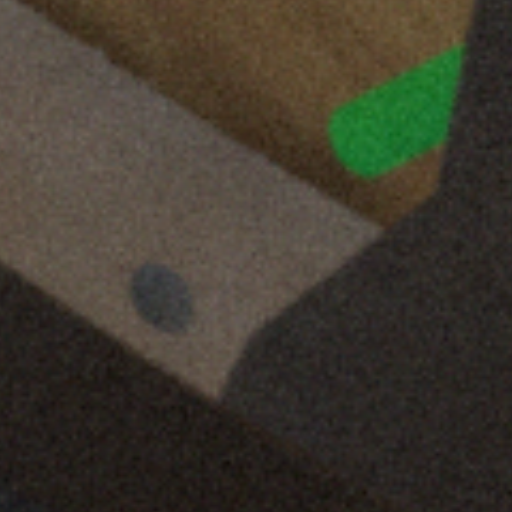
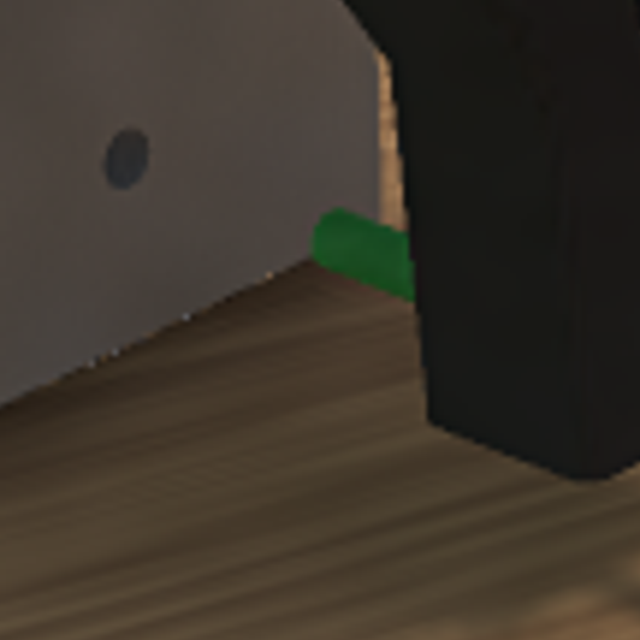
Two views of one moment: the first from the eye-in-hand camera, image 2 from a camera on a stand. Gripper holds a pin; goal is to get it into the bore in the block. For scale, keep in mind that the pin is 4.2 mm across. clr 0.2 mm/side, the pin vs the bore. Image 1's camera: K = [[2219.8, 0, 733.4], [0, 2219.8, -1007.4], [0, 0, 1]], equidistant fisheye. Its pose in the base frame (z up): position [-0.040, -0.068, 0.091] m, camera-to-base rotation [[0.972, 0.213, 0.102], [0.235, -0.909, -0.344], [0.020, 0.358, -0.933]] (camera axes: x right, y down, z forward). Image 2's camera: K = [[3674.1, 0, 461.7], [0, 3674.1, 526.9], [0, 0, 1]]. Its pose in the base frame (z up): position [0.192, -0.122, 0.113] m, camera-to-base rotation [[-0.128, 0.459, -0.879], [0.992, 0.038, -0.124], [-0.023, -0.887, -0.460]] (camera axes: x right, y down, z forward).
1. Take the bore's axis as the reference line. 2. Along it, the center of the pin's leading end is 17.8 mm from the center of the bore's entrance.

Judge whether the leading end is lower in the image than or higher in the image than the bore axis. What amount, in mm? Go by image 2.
Lower, 1.0 mm

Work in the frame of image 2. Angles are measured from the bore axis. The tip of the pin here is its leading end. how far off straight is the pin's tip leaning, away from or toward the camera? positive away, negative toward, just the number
+5°

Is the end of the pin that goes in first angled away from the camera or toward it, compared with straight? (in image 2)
away

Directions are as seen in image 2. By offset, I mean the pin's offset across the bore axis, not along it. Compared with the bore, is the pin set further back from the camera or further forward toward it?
Further back

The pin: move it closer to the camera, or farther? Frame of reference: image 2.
Closer
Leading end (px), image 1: (350, 144)
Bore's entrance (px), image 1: (163, 298)
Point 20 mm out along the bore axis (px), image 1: (390, 164)
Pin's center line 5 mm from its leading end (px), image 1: (419, 110)
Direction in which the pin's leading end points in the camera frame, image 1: [-0.78, 0.59, 0.21]
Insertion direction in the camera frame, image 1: [-0.72, 0.65, 0.24]
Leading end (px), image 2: (327, 235)
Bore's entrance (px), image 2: (127, 158)
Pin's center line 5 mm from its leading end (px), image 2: (378, 255)
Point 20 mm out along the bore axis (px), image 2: (340, 223)
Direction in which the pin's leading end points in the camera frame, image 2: [-0.70, -0.31, 0.64]
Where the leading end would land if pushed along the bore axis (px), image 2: (139, 177)
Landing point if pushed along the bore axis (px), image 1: (152, 264)

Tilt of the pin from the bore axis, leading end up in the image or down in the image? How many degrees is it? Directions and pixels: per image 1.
Up, 4°
